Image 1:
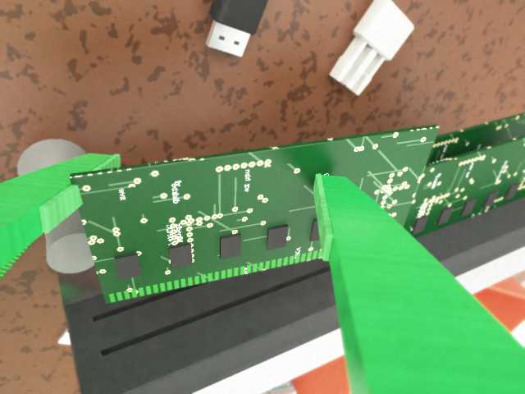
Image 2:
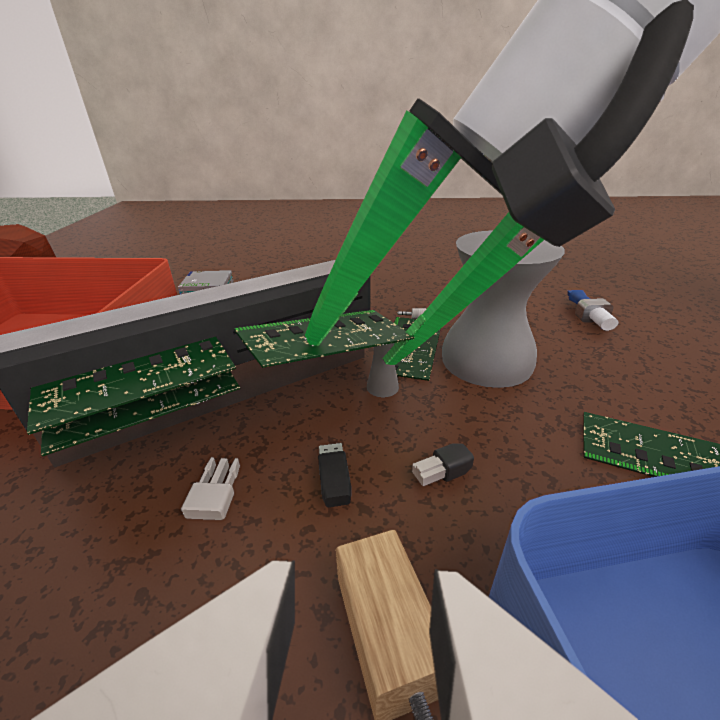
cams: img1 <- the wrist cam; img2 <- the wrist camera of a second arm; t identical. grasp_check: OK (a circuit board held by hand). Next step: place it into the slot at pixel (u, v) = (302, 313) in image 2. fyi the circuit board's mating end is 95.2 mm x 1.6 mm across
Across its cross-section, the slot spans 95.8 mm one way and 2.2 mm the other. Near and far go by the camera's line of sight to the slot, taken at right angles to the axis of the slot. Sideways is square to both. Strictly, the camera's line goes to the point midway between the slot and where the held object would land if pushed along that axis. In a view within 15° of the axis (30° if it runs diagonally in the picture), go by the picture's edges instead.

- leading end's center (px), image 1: (264, 268)
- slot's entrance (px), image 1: (239, 301)
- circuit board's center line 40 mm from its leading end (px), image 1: (274, 163)
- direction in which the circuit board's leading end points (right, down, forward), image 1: [-0.05, 0.77, 0.64]
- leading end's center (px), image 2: (310, 319)
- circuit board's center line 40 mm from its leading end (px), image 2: (342, 347)
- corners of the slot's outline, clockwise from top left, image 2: (235, 330), (360, 296), (360, 299), (236, 333)
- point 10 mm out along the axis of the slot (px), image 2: (309, 319)
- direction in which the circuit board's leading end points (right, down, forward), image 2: [-0.53, -0.46, 0.72]
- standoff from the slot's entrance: 23.5 mm
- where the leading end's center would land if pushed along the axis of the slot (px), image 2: (295, 305)
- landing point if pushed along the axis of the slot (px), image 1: (261, 313)
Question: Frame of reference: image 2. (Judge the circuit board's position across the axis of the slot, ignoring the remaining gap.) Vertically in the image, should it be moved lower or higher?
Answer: Lower
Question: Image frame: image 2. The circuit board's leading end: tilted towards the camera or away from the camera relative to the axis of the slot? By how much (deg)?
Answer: 0 degrees
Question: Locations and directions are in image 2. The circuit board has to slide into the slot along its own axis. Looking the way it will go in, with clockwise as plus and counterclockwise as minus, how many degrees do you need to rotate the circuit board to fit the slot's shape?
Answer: -9°
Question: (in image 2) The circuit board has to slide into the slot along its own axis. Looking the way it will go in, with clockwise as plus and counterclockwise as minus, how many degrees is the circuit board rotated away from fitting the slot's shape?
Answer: +9°
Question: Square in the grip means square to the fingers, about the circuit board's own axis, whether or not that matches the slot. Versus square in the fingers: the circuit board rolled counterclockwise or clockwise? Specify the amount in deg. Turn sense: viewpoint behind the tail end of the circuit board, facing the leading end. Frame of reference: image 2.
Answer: counterclockwise, 23 degrees
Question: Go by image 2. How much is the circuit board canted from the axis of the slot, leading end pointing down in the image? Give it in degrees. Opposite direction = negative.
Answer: 0
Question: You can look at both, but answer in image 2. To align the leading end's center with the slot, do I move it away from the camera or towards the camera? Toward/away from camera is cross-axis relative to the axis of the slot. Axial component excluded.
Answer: away
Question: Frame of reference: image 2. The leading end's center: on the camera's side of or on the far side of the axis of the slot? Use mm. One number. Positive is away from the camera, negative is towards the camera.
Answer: -9.0
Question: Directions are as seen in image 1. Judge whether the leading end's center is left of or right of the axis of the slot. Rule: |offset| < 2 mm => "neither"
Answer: right
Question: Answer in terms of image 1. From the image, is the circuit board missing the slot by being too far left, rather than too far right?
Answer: No
